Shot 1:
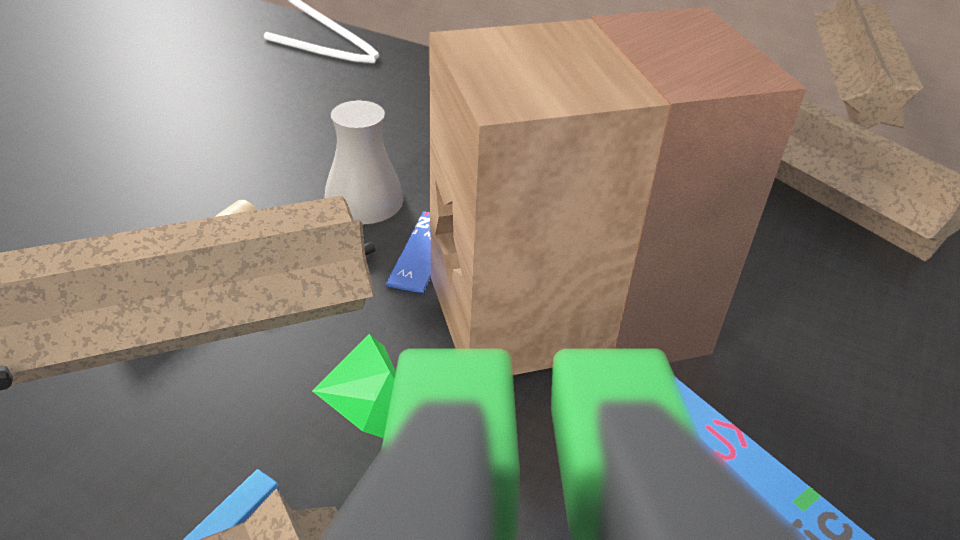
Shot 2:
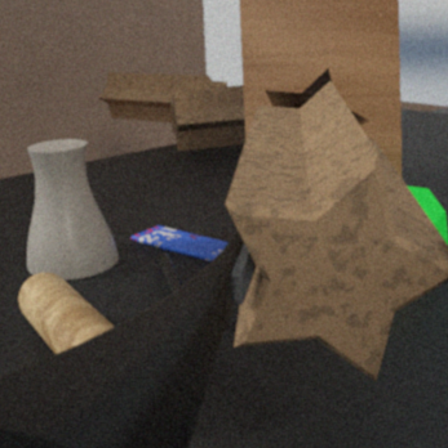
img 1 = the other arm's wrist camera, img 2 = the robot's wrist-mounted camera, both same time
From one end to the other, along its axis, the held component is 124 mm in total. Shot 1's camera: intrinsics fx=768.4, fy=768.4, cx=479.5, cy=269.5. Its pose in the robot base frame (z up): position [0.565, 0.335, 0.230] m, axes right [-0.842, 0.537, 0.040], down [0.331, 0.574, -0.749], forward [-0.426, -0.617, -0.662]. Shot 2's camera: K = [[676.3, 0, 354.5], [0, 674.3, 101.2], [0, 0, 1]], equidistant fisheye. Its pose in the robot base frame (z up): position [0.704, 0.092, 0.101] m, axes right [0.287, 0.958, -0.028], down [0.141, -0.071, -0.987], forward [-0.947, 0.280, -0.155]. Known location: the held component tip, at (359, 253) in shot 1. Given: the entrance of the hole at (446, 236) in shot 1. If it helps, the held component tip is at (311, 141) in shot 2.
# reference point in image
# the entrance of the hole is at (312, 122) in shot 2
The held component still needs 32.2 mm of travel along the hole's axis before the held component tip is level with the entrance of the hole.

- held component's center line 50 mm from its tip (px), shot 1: (212, 282)
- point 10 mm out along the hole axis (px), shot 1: (419, 240)
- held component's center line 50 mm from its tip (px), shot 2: (317, 175)
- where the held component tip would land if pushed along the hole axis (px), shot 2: (316, 123)
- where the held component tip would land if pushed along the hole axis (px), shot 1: (447, 240)

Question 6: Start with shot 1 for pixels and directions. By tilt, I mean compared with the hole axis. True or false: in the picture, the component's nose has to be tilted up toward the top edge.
False

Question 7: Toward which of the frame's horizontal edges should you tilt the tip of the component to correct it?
Toward the bottom edge

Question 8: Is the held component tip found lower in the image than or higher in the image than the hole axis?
lower

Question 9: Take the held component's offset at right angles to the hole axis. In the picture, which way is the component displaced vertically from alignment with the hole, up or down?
Down

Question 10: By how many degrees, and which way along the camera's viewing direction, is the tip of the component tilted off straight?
5° away from the camera

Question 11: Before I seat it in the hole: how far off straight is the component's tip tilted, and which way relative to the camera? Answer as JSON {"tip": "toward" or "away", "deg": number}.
{"tip": "away", "deg": 5}

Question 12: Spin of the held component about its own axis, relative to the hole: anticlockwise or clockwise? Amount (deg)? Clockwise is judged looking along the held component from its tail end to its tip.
clockwise, 2°

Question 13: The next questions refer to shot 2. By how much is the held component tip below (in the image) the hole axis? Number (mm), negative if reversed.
1

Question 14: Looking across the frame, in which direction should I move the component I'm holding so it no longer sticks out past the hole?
To the left.

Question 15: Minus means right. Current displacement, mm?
-1 mm
